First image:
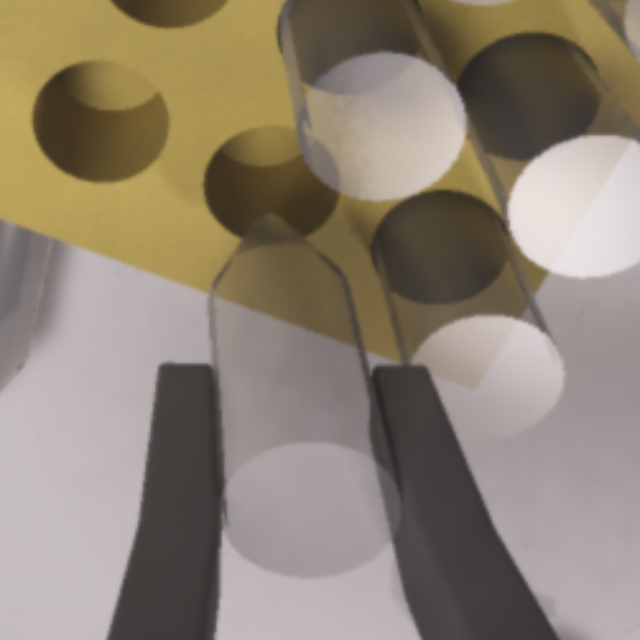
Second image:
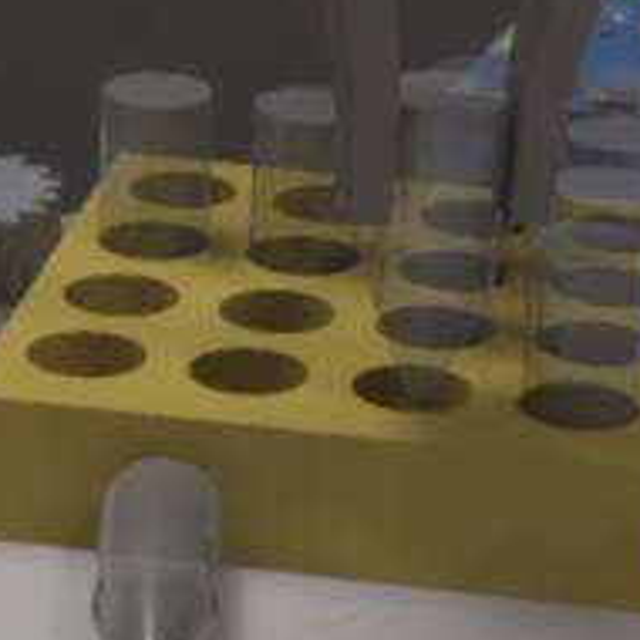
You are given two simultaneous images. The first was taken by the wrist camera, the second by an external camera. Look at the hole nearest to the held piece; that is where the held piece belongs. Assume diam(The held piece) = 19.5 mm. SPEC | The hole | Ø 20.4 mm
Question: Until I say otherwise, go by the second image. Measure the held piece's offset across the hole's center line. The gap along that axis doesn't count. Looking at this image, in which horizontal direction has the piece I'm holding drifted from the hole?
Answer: To the right.
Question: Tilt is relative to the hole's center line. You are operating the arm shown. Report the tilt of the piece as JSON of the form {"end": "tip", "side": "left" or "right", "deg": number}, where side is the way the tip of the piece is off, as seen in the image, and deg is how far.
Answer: {"end": "tip", "side": "left", "deg": 2}
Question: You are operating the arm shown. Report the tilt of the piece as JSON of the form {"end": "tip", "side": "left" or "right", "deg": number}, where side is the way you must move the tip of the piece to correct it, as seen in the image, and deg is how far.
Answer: {"end": "tip", "side": "right", "deg": 2}
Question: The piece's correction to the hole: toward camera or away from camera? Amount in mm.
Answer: Away from camera, 5.8 mm.
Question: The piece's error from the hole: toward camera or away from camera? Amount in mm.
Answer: Toward camera, 5.8 mm.
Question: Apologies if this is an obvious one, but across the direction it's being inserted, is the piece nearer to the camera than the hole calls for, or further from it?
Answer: nearer
